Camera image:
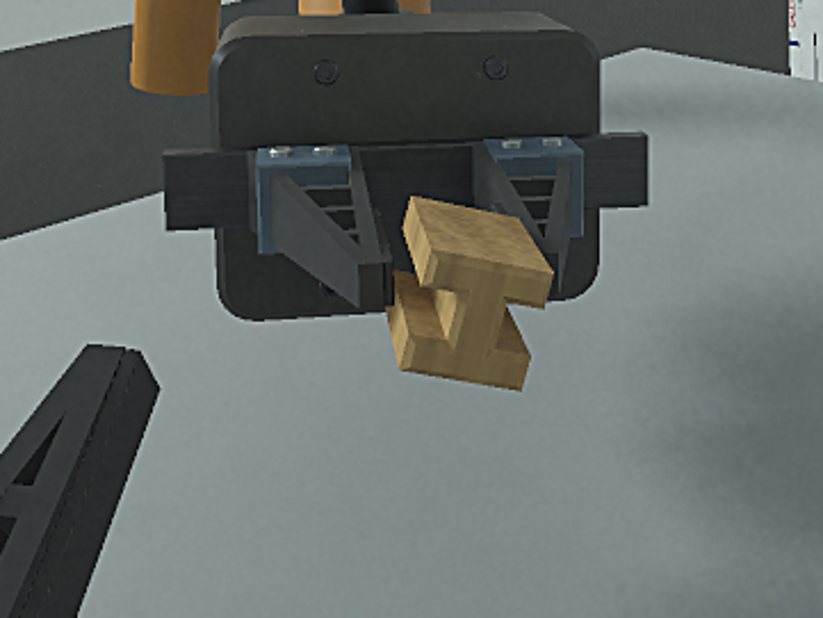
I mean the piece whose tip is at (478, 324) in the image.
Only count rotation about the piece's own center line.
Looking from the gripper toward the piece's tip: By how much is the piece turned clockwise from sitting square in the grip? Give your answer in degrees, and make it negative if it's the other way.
-15
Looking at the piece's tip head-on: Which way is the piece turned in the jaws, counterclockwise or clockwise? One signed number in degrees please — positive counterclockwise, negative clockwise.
-15
